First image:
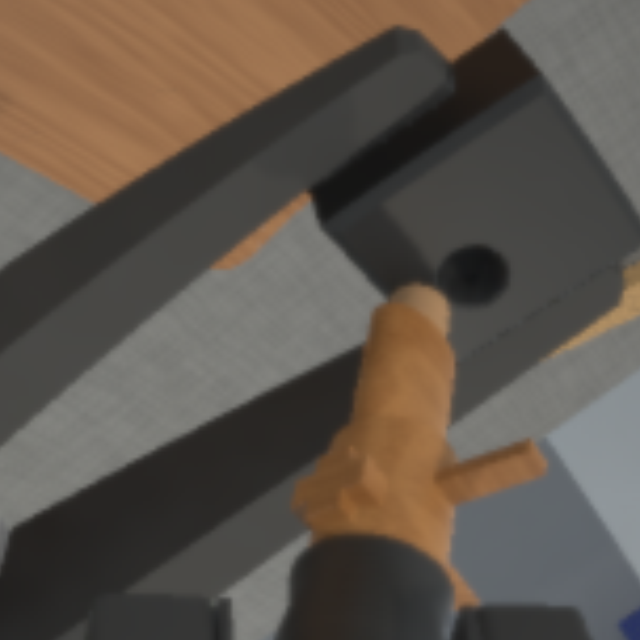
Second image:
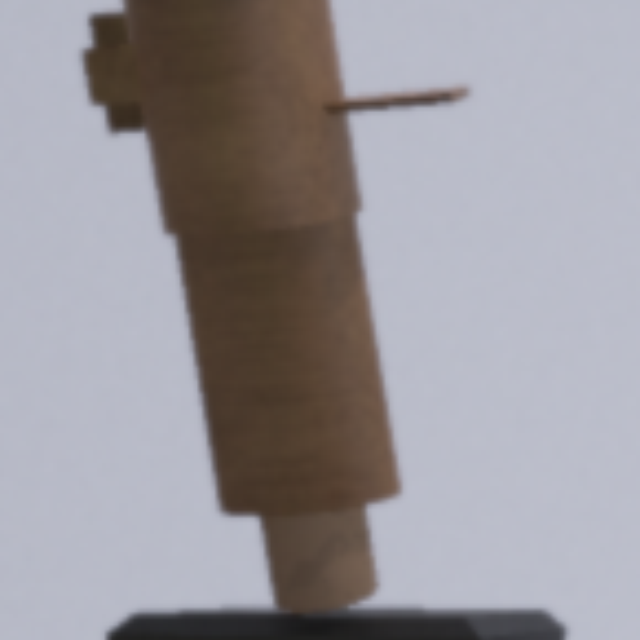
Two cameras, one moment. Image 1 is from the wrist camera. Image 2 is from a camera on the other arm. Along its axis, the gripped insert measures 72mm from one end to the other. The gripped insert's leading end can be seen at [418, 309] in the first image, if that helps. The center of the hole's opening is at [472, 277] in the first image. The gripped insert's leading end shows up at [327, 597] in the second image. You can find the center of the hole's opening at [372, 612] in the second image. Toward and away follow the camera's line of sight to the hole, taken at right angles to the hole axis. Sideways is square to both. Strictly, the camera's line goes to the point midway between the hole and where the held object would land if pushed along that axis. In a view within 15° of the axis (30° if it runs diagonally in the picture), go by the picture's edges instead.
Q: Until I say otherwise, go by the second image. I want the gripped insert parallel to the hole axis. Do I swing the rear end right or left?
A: right

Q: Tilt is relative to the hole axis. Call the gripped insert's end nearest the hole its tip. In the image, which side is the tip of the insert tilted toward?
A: Right

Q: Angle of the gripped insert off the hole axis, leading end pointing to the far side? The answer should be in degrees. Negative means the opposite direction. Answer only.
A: 14

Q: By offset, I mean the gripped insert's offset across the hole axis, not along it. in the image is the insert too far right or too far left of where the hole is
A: too far left

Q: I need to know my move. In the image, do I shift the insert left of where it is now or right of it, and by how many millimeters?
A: Right of it, 3.0 mm

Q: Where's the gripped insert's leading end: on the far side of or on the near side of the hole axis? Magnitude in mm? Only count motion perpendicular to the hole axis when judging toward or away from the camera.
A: near side, 6.1 mm

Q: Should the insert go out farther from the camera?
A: Yes
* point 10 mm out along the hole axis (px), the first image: [495, 327]
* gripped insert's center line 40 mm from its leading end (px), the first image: [372, 588]
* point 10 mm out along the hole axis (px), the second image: [375, 465]
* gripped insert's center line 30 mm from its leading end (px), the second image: [250, 136]
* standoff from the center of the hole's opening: 1.1 mm
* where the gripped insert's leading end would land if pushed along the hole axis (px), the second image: [326, 614]
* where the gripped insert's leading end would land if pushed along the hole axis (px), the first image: [416, 303]
